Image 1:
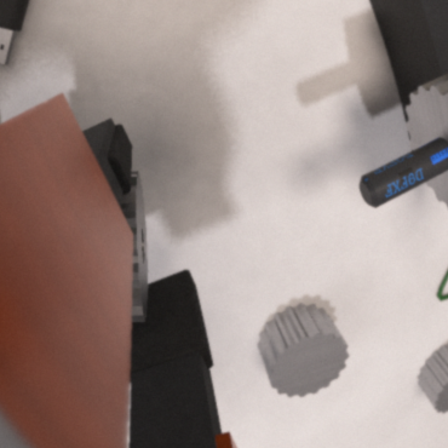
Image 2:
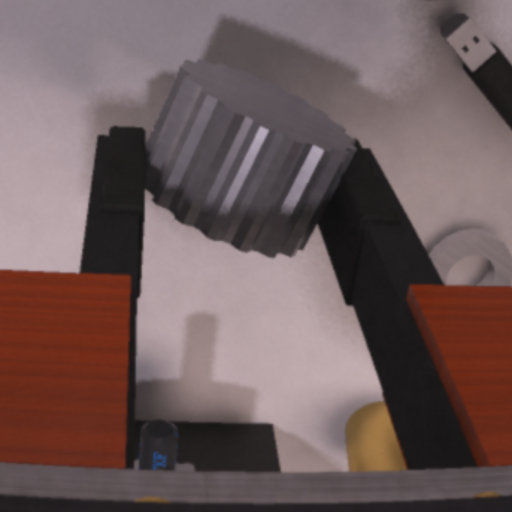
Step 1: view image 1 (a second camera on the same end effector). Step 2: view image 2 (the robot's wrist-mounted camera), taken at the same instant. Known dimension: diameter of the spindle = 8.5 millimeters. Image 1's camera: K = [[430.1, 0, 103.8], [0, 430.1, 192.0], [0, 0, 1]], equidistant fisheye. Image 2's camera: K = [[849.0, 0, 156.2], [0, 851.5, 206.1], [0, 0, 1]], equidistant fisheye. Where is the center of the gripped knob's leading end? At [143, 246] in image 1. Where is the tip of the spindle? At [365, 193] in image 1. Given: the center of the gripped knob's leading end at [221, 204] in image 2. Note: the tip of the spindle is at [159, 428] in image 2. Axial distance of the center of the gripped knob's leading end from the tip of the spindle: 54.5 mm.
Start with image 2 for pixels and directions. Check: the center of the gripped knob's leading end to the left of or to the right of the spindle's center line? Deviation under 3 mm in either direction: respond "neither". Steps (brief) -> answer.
Leading end at [221, 204], spindle at [159, 428]
Gap along the axis ≈ 54.5 mm
Pushed straight on, it lands at [198, 418]
Its miss has a component of 37.9 px right
Scale that way ≈ 4.48 px/mm
Offset = 37.9 / 4.48 = 8.5 mm
Answer: Right

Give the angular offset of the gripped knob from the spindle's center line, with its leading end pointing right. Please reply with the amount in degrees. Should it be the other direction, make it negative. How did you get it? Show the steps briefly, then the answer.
Leading end at [221, 204]
20 mm back along its center line: [266, 112]
If it were straight, that would be at [231, 106]
The difference has a component of 36.0 px right
At about 5.48 px/mm, that's 36.0 / 5.48 = 6.6 mm
Its back end leans asin(6.6 / 20) = 19° that way, so its leading end points left
Answer: -19

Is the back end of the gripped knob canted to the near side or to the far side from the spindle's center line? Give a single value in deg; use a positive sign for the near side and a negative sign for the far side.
-5
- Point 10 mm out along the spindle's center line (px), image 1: [330, 210]
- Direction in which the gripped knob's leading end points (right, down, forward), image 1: [0.99, -0.06, -0.15]
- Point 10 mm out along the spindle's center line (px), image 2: [162, 394]
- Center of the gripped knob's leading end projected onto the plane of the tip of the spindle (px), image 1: [350, 156]
